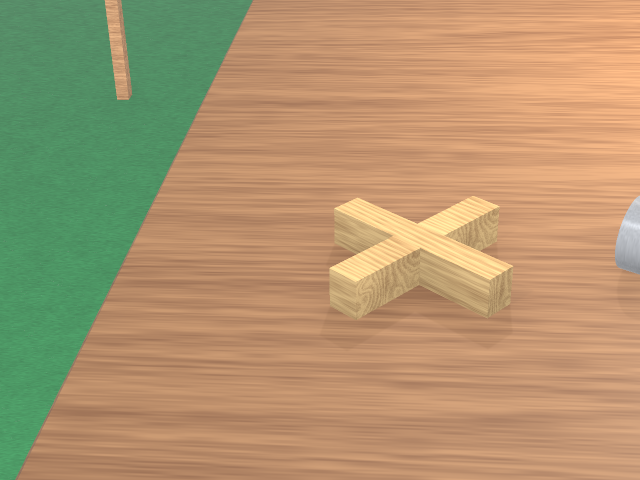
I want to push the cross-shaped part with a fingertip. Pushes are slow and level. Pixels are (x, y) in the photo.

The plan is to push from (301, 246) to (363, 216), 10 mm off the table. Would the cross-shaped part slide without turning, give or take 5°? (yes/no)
no
